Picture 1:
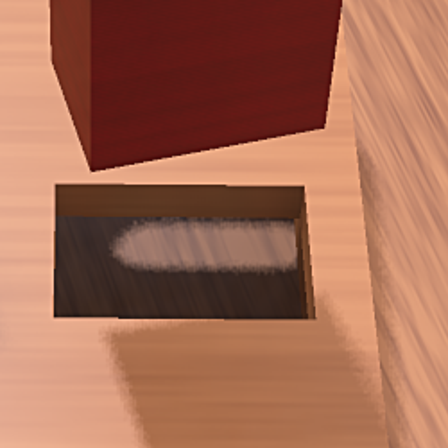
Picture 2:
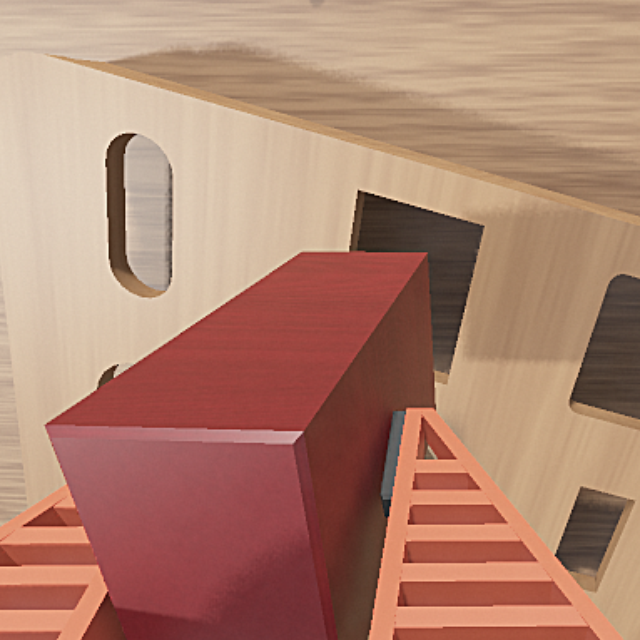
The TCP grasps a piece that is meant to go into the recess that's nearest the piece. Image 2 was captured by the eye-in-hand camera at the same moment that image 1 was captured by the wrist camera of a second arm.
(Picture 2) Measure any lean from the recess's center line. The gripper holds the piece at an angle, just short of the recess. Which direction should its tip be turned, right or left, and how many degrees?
Right, 2 degrees

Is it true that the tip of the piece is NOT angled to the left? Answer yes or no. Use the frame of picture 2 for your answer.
no

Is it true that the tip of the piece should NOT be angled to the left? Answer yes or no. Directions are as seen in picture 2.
yes

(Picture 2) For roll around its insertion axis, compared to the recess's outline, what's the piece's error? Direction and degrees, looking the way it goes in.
Counterclockwise 14°

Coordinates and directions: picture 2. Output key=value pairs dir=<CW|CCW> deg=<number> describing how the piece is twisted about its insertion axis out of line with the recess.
dir=CCW deg=14

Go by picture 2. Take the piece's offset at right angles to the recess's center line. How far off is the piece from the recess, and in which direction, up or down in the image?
1.3 mm down

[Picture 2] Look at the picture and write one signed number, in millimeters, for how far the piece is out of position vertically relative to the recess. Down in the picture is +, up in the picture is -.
+1.3 mm
